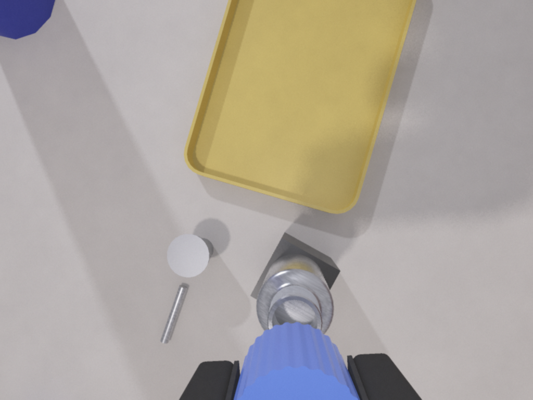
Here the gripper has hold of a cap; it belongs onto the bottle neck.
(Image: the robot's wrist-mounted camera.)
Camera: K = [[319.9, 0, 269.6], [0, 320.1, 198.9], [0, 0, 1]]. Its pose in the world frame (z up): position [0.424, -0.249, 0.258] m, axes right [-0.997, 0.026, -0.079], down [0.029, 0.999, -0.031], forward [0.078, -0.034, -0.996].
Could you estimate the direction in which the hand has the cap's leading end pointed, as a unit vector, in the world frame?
[0.04, 0.01, -1.00]

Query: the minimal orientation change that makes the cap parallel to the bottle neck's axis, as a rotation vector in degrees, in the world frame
[-1, 2, 0]

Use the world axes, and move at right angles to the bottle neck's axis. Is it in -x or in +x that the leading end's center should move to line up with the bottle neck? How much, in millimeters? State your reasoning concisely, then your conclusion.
Move right ≈ 0.1 mm, along [-1.00, 0.04, 0.00]
Move away from the camera ≈ 1.0 mm, along [0.04, 1.00, 0.00]
x: 0.1 × -1.0 + 1.0 × 0.04 = -0.1 mm
So: -x, 0.1 mm

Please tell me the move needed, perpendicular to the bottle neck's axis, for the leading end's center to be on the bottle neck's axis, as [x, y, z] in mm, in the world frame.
[-0.1, 1.0, 0.0]

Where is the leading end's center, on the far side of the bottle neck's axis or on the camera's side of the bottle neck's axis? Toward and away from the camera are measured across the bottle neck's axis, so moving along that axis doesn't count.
Camera's side

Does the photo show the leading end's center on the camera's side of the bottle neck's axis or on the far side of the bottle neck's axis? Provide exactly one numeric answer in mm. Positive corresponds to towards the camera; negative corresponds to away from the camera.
1.0

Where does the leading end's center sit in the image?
x=293, y=374

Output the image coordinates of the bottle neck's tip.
x=294, y=322

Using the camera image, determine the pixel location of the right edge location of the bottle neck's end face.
x=321, y=323

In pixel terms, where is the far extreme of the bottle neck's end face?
x=294, y=349

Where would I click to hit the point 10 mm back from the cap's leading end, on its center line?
x=295, y=394

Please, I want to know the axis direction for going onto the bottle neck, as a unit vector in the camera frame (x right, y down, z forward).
[0.08, 0.03, 1.00]

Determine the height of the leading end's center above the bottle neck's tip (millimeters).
43.3 mm

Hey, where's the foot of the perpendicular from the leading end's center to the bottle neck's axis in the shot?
x=294, y=378
